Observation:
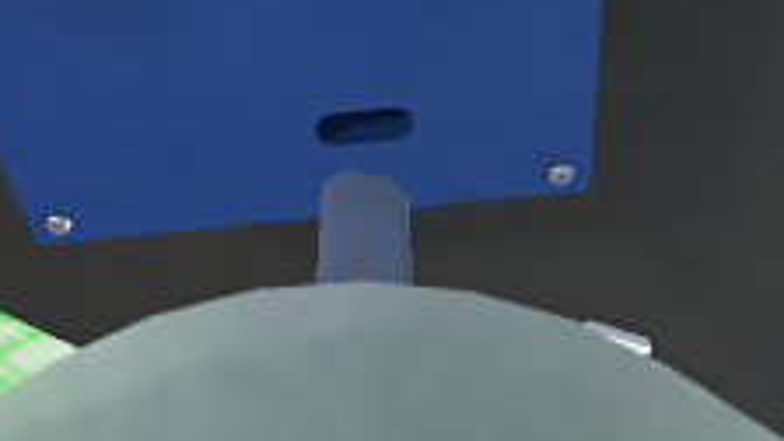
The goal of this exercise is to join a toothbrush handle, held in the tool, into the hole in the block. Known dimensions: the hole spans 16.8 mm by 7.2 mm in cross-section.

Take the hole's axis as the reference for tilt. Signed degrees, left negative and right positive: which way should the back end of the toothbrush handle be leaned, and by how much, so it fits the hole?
+3°
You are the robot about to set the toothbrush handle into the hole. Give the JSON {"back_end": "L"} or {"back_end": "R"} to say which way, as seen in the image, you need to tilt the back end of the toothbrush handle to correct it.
{"back_end": "R"}
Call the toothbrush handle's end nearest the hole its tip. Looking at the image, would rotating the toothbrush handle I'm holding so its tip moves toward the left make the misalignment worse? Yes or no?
No
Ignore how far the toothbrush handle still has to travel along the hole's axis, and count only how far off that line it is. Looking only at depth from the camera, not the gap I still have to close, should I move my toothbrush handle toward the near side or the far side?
Toward the far side.
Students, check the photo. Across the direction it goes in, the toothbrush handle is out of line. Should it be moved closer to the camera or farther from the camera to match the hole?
Farther
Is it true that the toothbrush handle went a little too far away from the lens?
No
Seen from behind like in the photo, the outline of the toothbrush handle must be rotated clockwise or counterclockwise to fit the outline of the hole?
counterclockwise
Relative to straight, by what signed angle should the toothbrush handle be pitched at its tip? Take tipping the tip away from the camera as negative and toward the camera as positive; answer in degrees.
+6°
